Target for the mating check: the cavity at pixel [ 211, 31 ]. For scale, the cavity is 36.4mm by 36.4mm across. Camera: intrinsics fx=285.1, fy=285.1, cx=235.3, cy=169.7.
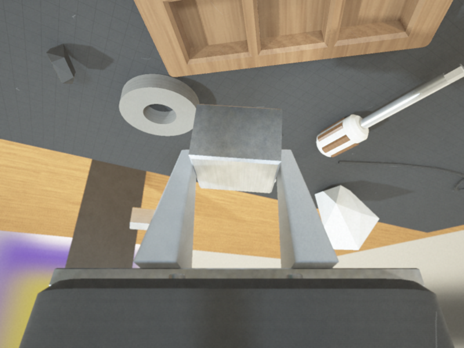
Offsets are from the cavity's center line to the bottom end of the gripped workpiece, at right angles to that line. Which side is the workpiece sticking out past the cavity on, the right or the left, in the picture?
right
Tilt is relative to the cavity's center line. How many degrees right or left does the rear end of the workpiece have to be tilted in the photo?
5° right.
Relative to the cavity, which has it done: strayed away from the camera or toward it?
away
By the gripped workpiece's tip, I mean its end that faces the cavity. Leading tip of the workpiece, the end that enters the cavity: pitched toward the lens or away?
Toward the lens
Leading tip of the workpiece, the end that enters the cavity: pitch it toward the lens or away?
Away
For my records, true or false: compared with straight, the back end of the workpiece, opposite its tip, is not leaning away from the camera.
False
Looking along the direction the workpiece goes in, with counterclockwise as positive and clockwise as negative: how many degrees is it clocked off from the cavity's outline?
-8°
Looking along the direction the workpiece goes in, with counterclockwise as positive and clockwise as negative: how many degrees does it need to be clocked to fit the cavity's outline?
8°
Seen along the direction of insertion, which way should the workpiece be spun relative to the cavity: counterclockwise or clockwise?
It should be spun counterclockwise.
